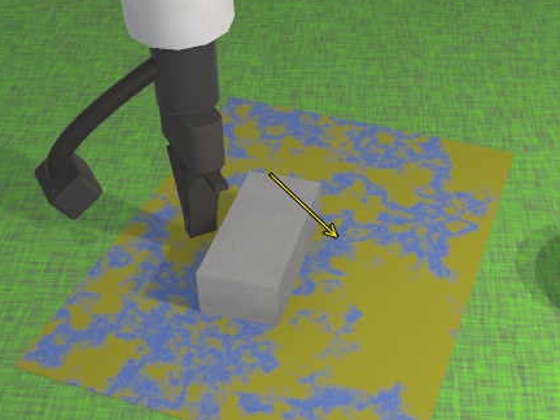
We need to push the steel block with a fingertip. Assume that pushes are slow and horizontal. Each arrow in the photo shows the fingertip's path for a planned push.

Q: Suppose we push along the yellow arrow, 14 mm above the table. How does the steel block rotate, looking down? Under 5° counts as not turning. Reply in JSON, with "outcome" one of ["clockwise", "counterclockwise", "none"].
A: {"outcome": "clockwise"}
